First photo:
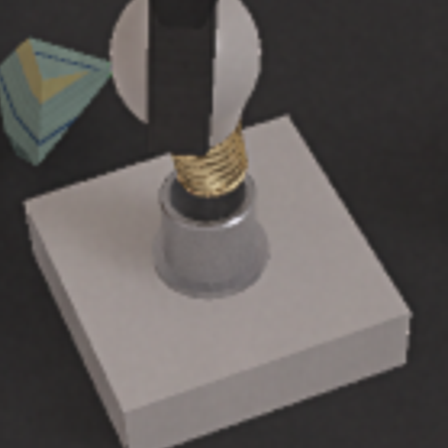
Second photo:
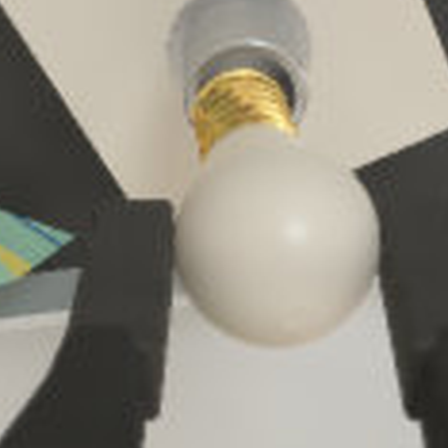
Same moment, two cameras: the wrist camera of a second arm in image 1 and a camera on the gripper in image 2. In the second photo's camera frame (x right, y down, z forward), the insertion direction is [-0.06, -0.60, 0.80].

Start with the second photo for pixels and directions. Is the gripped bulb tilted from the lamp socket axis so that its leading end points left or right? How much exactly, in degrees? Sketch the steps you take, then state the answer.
Leading end at x=238, y=107
30 mm back along its center line: x=283, y=272
If it were straight, that would be at x=255, y=247
The difference has a component of 25.1 px right
At about 9.65 px/mm, that's 25.1 / 9.65 = 2.6 mm
Its back end leans asin(2.6 / 30) = 5° that way, so its leading end points left
=> left, 5 degrees
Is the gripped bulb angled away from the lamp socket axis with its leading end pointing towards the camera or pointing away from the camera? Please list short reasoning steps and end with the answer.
If it were straight, the gripped bulb would be seen about 28° from end-on
It's seen about 36° from end-on
Its back end leans 36 - 28 = 8° away from the camera, so its leading end points towards the camera
=> towards
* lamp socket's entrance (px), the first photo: x=207, y=192
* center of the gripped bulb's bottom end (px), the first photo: x=212, y=169
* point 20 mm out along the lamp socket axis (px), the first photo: x=202, y=98
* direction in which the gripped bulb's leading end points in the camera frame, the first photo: [0.19, 0.45, 0.87]
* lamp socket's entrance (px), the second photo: x=246, y=99
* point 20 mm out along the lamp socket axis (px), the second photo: x=257, y=182
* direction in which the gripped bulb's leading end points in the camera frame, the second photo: [-0.16, -0.68, 0.71]
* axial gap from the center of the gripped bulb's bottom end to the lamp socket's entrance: 3.9 mm
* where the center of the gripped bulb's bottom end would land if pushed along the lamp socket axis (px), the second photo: x=236, y=93
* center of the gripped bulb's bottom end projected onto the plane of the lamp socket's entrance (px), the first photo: x=213, y=187
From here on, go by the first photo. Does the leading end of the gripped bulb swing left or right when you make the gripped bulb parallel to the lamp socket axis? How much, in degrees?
left, 7 degrees
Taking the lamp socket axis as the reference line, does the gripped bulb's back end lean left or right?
left
